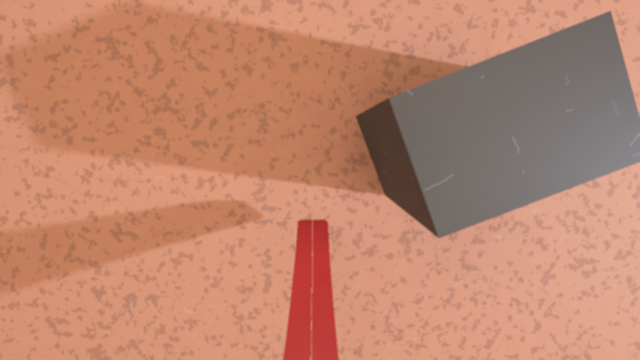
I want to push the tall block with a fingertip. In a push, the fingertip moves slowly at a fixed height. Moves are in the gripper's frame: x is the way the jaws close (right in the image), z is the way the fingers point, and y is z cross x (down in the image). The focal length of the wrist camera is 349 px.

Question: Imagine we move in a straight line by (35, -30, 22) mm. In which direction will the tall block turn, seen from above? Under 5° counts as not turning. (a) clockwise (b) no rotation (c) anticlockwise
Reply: a

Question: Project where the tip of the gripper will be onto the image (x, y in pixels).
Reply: (409, 127)

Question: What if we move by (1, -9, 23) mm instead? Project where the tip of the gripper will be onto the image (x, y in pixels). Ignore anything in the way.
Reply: (315, 166)
